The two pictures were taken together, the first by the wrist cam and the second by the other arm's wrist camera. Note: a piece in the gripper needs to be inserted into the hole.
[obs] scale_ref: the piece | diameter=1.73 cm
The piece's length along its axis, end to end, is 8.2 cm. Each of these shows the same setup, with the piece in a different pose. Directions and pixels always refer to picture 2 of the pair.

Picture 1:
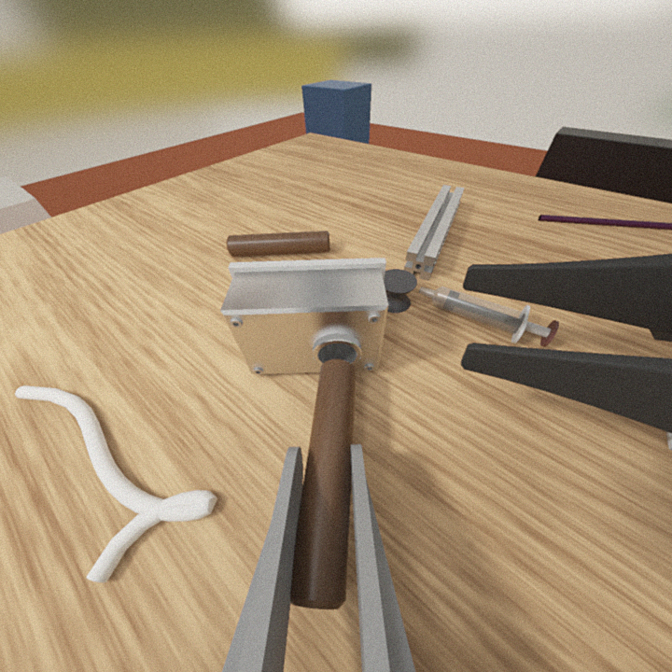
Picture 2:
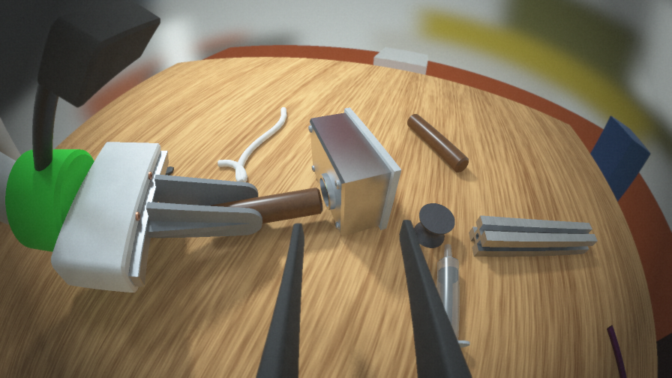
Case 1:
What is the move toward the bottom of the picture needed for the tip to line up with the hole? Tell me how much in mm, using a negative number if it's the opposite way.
-4.3
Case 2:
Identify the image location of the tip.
(320, 200)
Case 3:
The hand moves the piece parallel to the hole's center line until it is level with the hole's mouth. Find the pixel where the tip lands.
(324, 199)
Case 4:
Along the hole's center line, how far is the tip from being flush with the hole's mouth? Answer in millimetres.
2.5 mm

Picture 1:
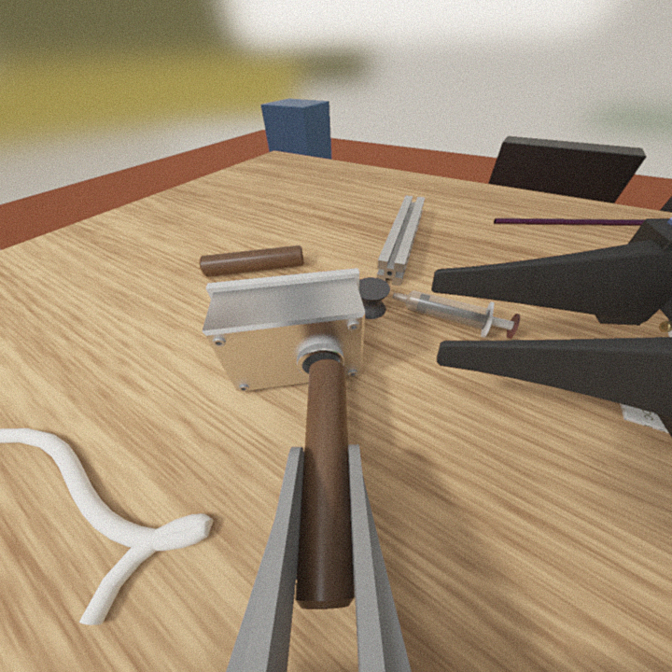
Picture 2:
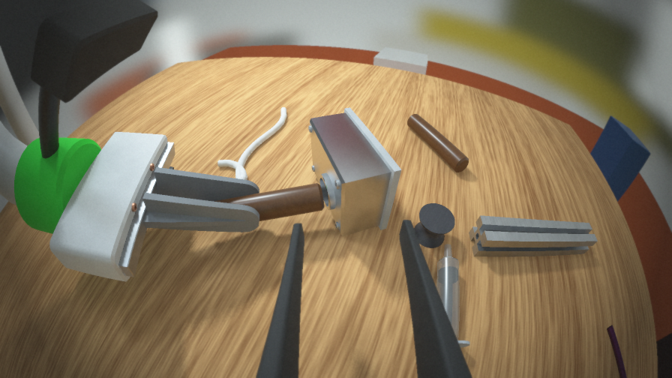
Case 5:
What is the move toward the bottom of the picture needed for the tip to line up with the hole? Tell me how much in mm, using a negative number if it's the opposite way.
-2.1
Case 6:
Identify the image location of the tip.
(322, 196)
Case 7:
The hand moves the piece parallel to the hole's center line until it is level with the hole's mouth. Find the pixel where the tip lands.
(325, 195)
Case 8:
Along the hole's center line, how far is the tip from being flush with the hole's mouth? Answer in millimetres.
2.1 mm

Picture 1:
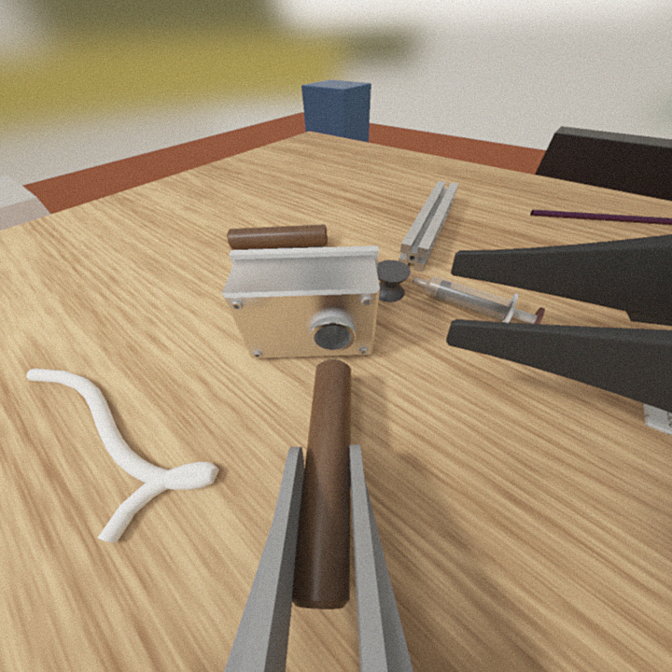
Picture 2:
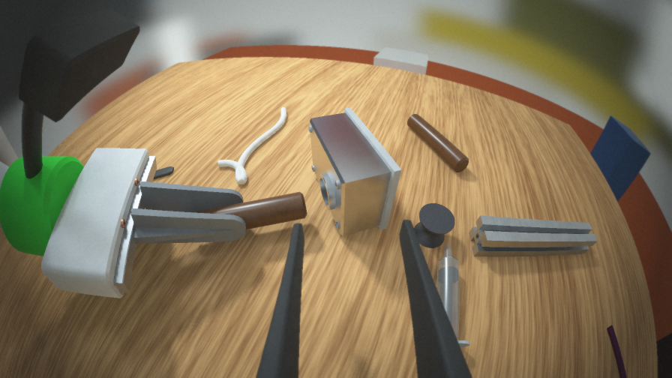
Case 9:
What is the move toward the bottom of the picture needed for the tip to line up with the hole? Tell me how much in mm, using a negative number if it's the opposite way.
-4.5
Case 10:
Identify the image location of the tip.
(304, 204)
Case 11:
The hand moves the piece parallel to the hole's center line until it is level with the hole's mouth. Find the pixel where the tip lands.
(324, 199)
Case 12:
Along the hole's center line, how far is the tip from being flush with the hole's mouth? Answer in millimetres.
13.2 mm

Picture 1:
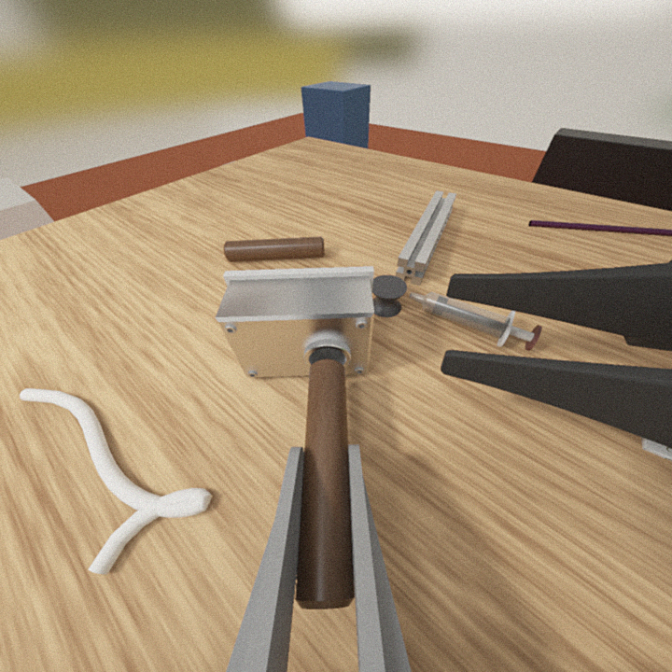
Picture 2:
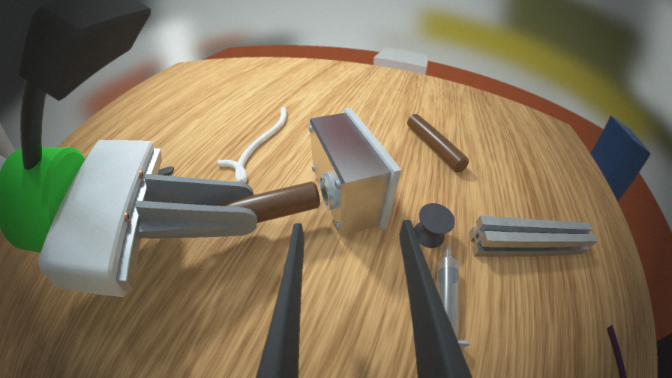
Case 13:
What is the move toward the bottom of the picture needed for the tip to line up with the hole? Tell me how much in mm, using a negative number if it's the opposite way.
0.0
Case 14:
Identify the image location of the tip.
(317, 194)
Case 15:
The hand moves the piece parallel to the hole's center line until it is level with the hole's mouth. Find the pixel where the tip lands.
(324, 192)
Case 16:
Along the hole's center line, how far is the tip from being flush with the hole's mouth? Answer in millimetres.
4.5 mm

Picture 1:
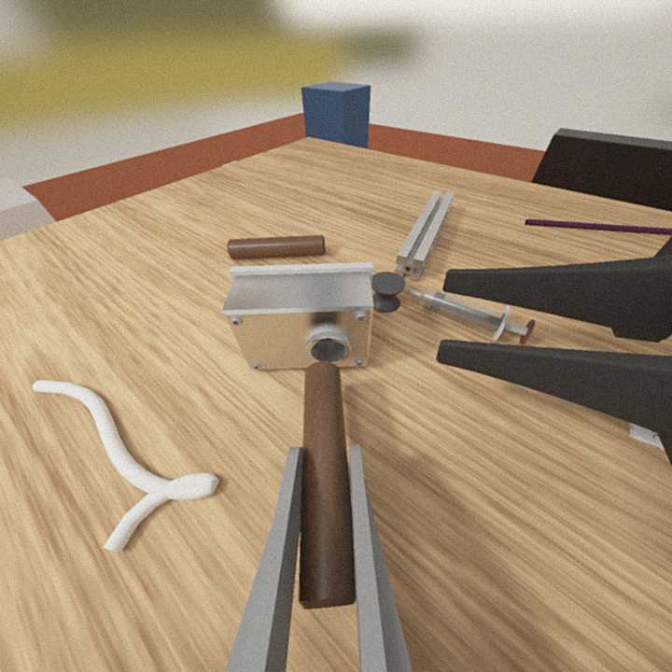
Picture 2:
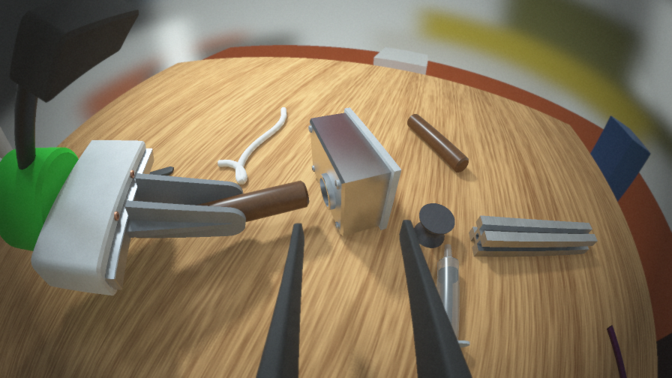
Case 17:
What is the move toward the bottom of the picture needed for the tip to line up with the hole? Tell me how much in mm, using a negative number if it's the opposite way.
2.2
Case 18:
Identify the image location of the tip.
(306, 193)
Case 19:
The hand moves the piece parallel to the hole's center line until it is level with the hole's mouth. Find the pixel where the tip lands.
(322, 189)
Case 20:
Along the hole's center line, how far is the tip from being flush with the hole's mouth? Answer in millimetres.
11.0 mm
